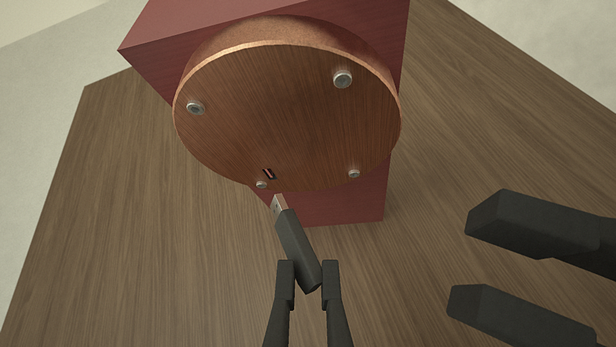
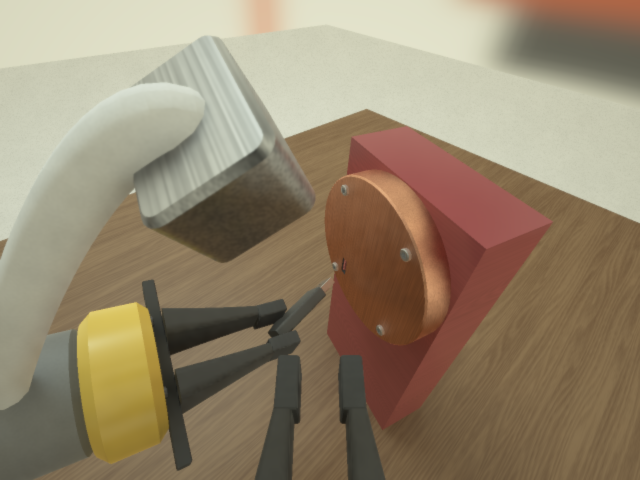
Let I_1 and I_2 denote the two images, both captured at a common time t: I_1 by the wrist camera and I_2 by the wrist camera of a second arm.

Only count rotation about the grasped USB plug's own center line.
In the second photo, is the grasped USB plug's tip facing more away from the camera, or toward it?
Away

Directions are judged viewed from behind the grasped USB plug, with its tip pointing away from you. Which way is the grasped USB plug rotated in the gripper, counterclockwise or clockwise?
Clockwise

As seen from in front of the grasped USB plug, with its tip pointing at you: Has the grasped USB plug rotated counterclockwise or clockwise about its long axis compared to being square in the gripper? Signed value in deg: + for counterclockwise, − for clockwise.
22
